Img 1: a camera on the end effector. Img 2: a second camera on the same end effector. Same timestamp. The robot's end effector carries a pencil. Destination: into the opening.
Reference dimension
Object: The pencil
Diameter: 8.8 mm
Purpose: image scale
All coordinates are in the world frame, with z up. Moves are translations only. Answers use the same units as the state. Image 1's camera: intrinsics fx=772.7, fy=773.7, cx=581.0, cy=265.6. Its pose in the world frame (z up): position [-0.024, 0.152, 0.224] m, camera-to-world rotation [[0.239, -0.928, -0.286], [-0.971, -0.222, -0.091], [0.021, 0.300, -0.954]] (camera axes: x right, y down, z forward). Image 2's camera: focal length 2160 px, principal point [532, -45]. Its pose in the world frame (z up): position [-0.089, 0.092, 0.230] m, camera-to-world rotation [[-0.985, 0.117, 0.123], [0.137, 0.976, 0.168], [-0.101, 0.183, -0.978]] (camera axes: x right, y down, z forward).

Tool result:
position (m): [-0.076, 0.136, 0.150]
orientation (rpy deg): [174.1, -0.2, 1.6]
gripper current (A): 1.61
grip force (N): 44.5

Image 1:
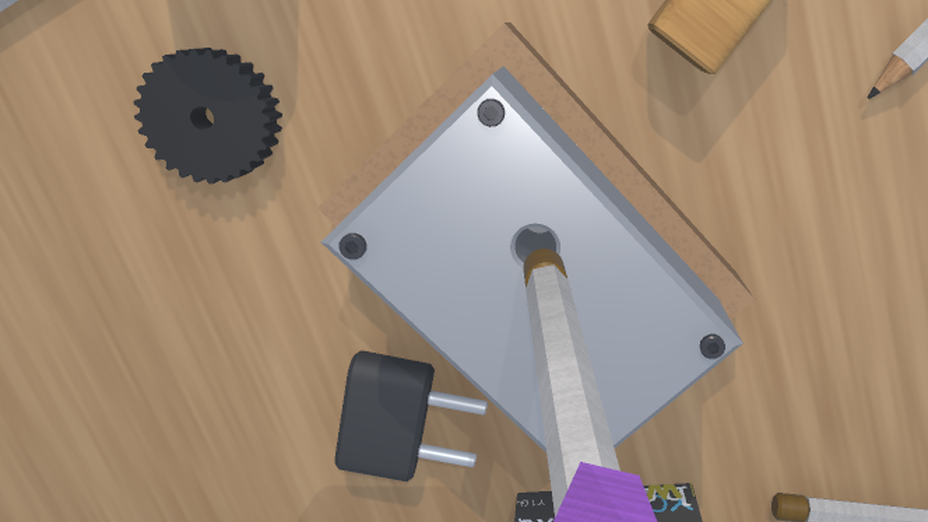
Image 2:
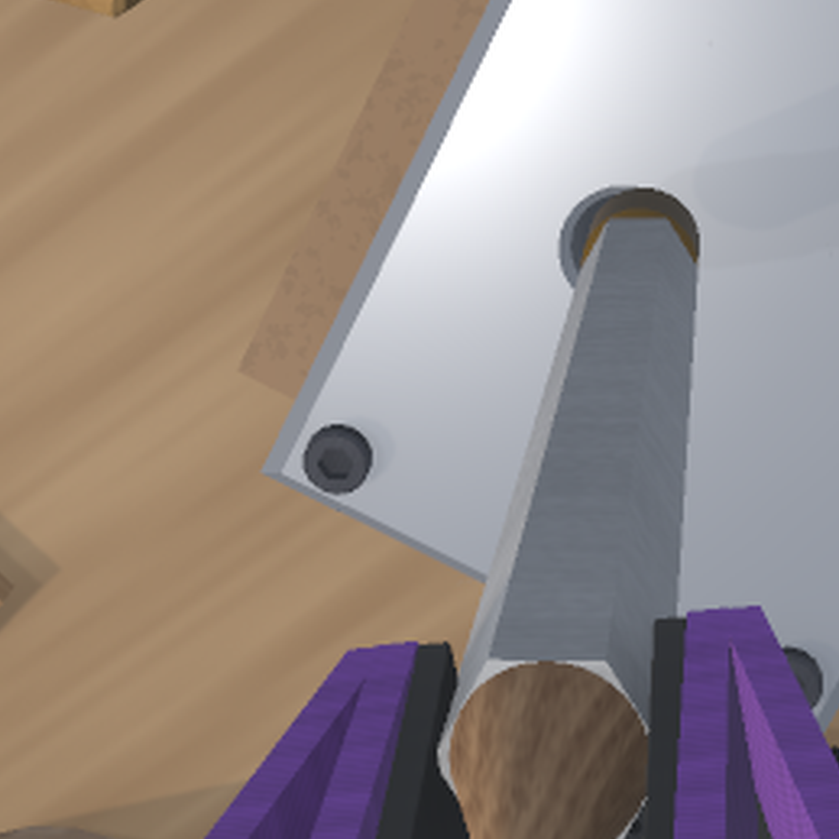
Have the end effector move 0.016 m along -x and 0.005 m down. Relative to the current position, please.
[-0.016, 0.000, -0.005]
